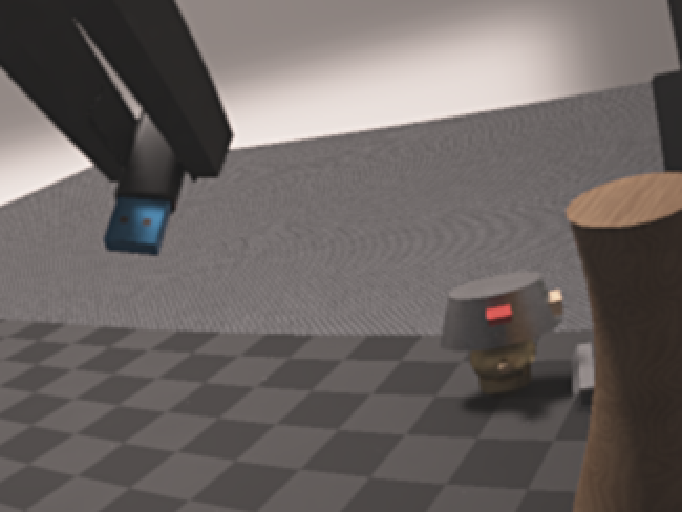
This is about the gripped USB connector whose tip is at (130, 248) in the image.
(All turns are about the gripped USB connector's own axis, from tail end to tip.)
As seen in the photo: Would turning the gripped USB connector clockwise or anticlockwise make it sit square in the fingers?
anticlockwise
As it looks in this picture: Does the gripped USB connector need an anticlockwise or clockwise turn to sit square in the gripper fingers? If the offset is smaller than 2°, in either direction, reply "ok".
anticlockwise
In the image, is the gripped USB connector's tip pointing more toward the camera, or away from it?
toward
